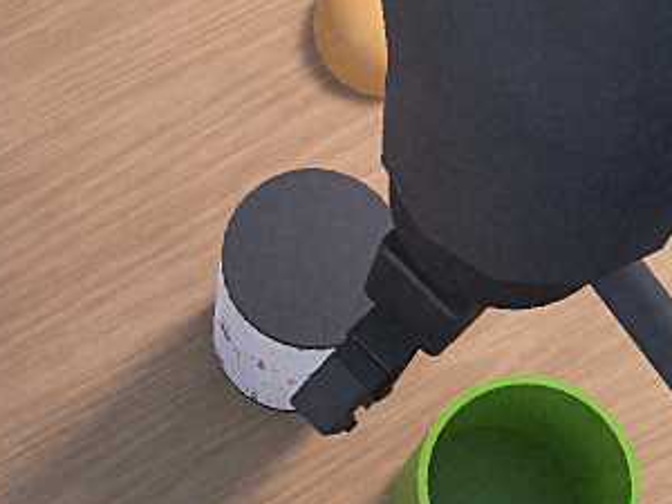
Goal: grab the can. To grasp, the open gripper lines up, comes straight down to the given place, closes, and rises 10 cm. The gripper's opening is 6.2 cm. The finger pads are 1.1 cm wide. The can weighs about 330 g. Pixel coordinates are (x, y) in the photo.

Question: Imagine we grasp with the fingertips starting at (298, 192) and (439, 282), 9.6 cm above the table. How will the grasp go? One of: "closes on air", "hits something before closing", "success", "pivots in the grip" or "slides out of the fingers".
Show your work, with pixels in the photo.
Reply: Way in: a finger hits the can at (294, 182).
Answer: hits something before closing
